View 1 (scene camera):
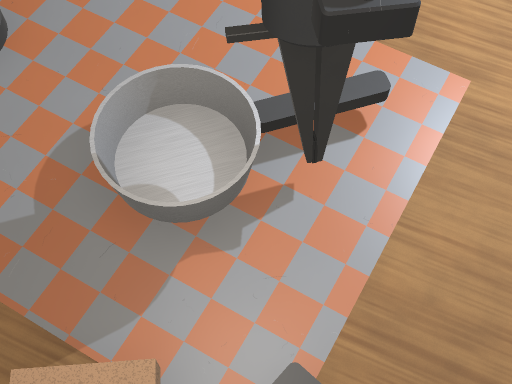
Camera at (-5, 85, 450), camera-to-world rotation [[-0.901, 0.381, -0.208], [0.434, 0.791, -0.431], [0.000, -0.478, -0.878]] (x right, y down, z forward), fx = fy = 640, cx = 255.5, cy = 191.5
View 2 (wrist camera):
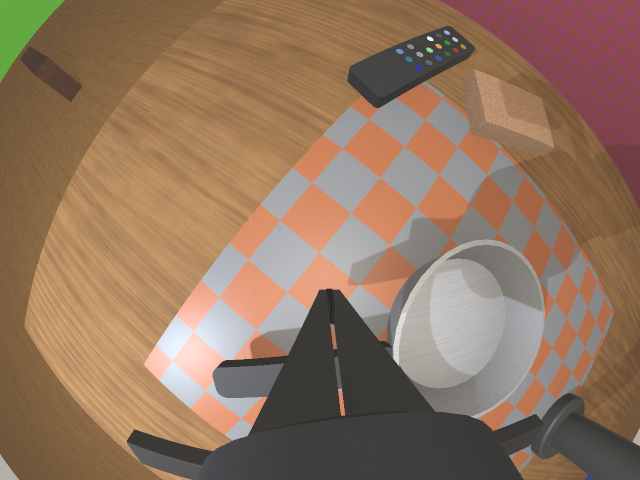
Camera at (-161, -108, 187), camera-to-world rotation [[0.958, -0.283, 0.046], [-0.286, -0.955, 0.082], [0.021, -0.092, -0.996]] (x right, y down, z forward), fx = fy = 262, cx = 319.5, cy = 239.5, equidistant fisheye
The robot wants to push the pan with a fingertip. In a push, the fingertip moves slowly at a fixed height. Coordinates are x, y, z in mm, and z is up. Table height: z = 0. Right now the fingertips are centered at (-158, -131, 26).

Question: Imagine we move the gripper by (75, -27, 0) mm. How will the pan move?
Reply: It slides, and turns clockwise by about 15° (seen from above).

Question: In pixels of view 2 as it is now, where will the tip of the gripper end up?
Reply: (446, 299)

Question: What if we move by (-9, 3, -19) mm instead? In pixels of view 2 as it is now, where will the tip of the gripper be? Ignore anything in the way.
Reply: (313, 294)

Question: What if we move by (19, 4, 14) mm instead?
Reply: (359, 285)

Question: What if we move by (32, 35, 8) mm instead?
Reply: (364, 227)

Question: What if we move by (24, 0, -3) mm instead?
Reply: (364, 286)
